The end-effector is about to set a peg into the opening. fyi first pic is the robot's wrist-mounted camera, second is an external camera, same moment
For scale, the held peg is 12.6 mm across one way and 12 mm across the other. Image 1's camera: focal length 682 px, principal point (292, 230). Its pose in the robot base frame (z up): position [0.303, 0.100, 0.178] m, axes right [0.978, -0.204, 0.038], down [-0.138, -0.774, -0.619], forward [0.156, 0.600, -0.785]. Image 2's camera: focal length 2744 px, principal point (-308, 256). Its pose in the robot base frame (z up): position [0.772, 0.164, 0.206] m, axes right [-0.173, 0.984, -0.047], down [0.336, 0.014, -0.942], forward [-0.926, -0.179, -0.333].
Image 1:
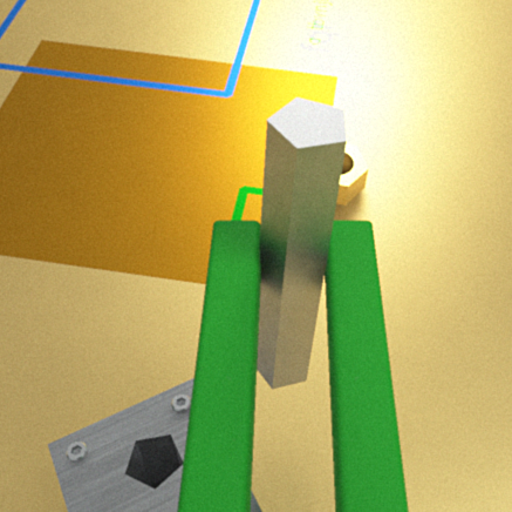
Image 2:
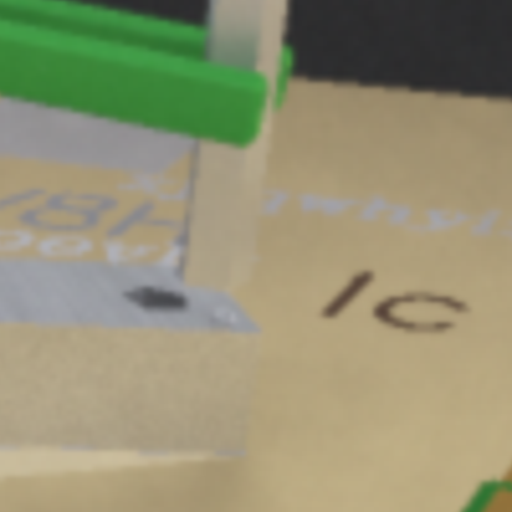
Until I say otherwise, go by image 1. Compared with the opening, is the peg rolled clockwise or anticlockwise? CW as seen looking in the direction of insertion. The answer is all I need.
Clockwise
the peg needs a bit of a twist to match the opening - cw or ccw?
ccw
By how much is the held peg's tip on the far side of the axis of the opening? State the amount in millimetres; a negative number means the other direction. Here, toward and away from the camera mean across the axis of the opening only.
+6.6
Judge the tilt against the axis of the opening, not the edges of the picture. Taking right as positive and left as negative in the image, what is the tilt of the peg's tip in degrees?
-5°
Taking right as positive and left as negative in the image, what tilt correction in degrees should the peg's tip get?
5°
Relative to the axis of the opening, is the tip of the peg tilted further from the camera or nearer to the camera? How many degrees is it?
Further, 2°
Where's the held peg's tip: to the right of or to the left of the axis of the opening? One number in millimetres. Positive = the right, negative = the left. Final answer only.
+31.5
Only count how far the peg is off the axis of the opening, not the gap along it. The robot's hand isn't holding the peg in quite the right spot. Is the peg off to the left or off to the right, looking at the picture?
It's off to the right.
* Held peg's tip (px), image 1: (282, 364)
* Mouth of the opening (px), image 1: (154, 460)
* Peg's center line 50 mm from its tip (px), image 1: (301, 199)
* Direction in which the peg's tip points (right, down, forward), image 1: [-0.08, 0.69, 0.72]
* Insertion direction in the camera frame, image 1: [0.02, 0.70, 0.71]
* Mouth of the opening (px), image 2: (156, 299)
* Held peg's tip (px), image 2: (212, 277)
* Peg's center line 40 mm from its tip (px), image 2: (239, 58)
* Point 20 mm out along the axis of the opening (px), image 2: (171, 196)
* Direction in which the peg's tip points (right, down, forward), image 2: [-0.03, 0.91, 0.40]
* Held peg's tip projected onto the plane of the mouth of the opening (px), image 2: (199, 361)
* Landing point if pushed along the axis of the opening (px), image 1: (284, 401)
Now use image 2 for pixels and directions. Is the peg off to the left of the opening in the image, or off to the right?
It's off to the right.
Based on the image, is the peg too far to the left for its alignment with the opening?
No
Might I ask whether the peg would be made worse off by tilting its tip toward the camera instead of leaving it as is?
No
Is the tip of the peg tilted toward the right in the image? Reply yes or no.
yes
